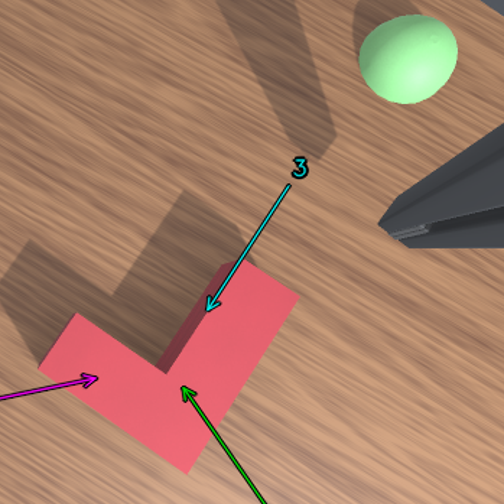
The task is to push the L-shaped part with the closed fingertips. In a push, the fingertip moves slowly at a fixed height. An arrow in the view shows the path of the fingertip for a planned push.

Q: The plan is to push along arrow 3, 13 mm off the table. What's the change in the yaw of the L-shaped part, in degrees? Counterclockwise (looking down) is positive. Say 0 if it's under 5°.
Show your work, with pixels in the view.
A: The push goes from (289, 185) to (207, 309).
In the view, it goes mostly down.
The center of mass is at (169, 364).
The push's line passes through the center of mass.
Pushing down, through the center of mass, slides it with almost no turn.
Answer: 0
